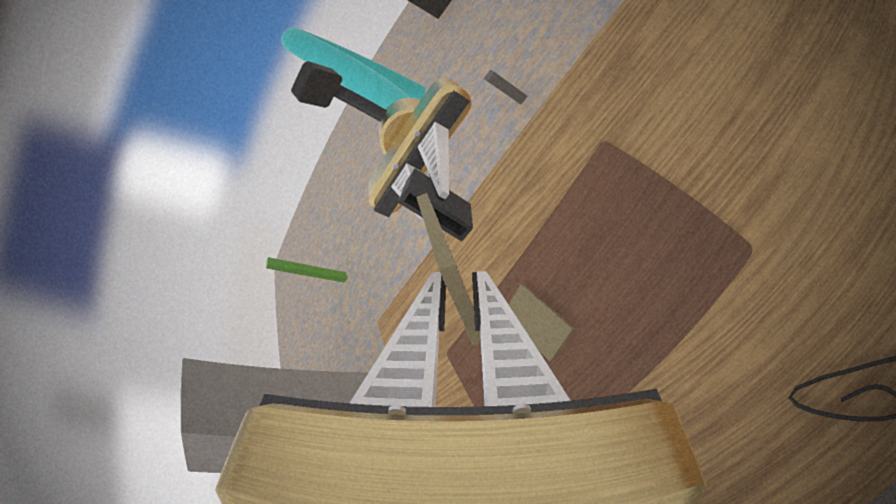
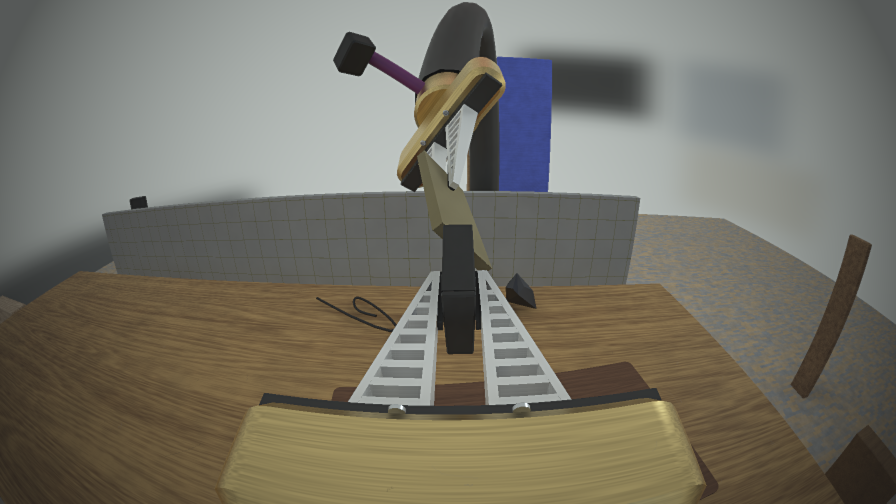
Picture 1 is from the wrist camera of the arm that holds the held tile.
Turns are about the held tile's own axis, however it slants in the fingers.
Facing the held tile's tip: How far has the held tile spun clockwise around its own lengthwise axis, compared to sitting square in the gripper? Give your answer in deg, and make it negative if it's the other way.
18
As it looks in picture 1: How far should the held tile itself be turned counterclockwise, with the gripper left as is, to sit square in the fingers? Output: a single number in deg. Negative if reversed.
-18
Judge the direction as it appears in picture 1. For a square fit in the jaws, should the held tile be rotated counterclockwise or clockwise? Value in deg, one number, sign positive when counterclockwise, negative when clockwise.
-18
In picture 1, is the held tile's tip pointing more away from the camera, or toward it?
away
